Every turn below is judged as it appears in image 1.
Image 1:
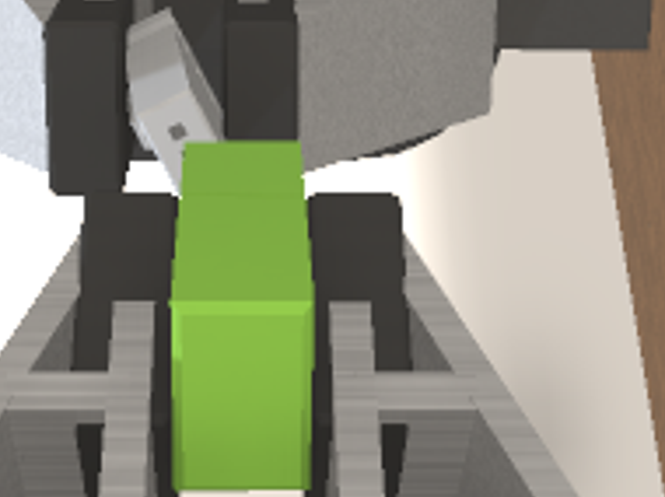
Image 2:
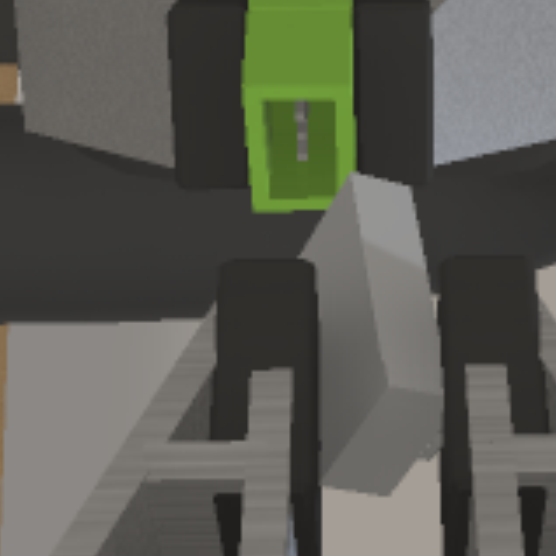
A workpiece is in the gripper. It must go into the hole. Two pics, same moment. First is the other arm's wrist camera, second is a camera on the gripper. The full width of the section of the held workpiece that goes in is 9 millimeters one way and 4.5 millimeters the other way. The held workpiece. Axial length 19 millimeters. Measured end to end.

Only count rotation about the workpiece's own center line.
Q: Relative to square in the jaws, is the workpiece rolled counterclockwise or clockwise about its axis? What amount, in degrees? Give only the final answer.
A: 26° counterclockwise
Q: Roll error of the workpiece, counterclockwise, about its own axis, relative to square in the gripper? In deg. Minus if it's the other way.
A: 26
